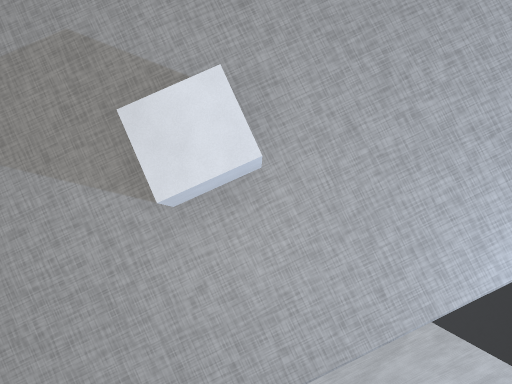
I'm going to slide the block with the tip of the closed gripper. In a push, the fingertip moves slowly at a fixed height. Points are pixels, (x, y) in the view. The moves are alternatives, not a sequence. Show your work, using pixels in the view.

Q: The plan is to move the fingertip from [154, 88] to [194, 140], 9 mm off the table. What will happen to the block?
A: Center of mass: [195, 140]
The line of the push goes through the center of mass.
That leaves almost no lever to turn it.
Answer: It slides along with almost no turn.

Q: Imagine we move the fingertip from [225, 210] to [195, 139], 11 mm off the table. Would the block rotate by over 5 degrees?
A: Center of mass: [195, 140]
The line of the push goes through the center of mass.
That leaves almost no lever to turn it.
Answer: No.
